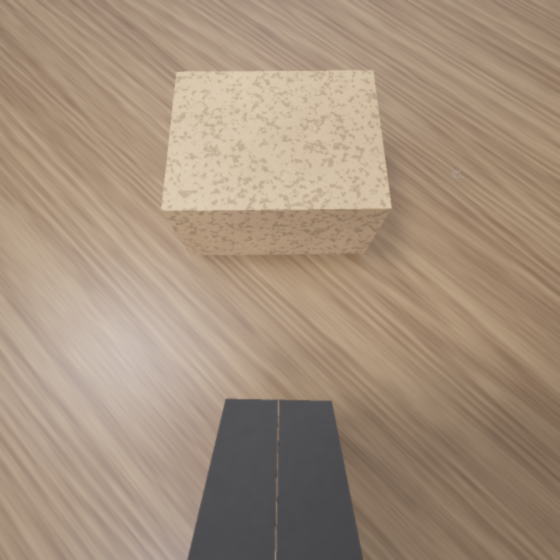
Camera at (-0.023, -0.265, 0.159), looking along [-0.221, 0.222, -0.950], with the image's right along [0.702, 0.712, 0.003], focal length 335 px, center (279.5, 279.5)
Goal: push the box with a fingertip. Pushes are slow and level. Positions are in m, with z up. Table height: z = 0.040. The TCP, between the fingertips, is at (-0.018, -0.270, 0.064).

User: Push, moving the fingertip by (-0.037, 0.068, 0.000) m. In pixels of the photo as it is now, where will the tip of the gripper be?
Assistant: (347, 177)

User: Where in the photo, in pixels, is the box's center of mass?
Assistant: (276, 168)

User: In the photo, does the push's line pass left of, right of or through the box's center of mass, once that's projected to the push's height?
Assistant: Right of it

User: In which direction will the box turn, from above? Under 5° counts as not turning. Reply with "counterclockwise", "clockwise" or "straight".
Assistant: counterclockwise

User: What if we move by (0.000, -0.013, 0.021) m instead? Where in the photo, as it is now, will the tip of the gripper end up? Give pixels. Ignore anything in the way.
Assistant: (232, 475)

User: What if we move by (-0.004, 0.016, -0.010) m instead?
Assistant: (306, 365)

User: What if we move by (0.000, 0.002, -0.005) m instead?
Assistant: (282, 412)

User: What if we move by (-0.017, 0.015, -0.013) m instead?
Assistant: (275, 337)
